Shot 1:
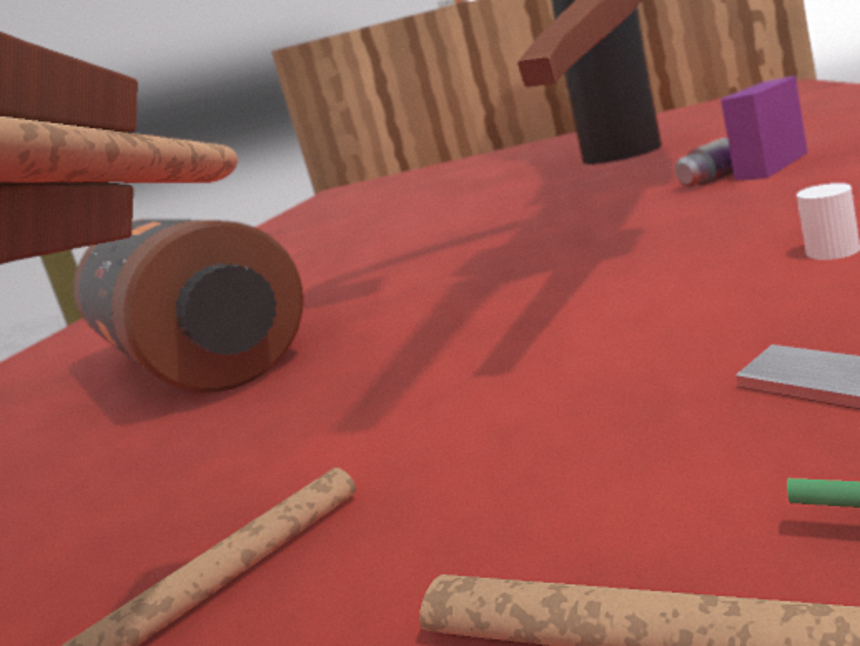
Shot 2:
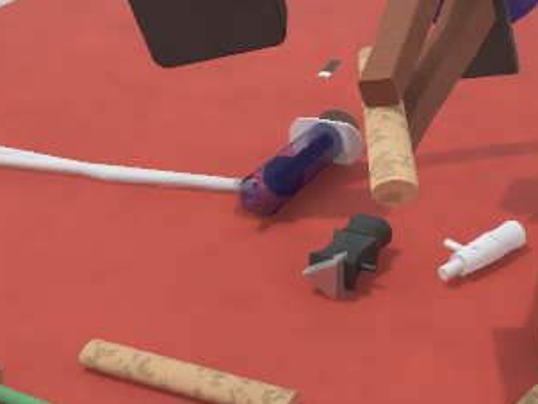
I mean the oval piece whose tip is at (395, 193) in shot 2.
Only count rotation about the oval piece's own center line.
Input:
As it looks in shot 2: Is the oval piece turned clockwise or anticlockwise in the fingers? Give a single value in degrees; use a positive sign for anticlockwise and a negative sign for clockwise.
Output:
-17

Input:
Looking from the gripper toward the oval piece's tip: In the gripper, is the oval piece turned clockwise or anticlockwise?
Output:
Anticlockwise
